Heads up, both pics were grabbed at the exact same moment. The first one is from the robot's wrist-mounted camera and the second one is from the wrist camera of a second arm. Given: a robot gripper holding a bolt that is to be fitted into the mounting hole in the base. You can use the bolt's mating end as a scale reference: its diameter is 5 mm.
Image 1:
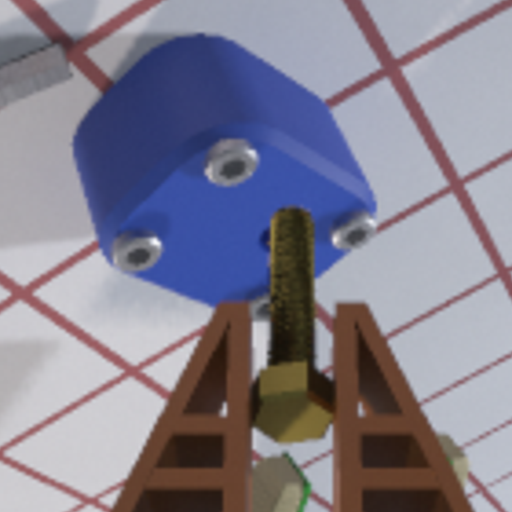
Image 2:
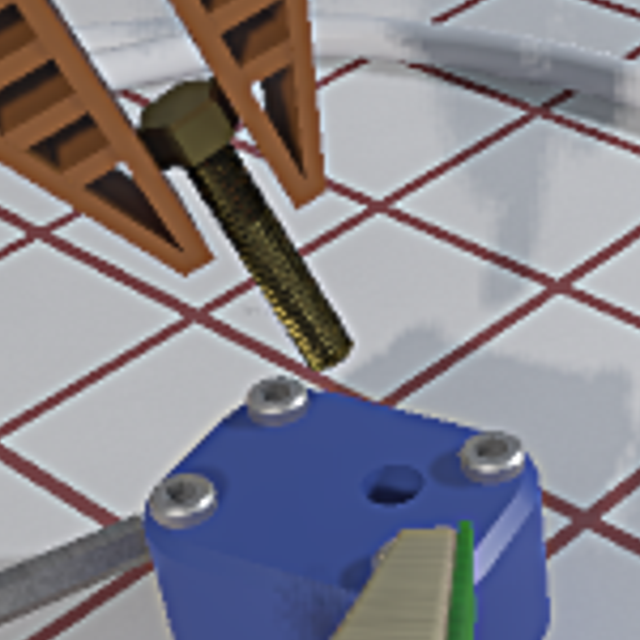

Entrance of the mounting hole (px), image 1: (280, 237)
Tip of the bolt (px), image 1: (292, 220)
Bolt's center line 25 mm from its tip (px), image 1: (292, 394)
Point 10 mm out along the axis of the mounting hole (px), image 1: (307, 297)
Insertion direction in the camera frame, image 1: [-0.32, -0.81, 0.49]
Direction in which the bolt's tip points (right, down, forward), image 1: [0.00, -0.78, 0.62]
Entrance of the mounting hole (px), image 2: (392, 484)
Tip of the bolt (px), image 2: (331, 355)
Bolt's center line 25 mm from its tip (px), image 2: (194, 135)
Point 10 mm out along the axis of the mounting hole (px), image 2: (379, 397)
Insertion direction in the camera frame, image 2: [0.05, 0.75, 0.66]
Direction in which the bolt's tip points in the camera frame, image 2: [0.39, 0.69, 0.62]
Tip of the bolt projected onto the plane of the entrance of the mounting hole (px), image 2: (341, 418)
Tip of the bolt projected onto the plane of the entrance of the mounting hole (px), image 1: (271, 175)
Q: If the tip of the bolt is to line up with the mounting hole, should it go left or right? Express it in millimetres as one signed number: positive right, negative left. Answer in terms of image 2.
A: 4
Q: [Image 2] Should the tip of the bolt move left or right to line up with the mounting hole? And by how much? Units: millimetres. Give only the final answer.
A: Right, 4 mm
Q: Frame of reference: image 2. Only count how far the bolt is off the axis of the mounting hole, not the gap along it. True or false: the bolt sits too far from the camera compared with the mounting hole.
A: True
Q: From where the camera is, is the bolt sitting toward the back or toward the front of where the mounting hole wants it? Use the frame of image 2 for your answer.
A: back
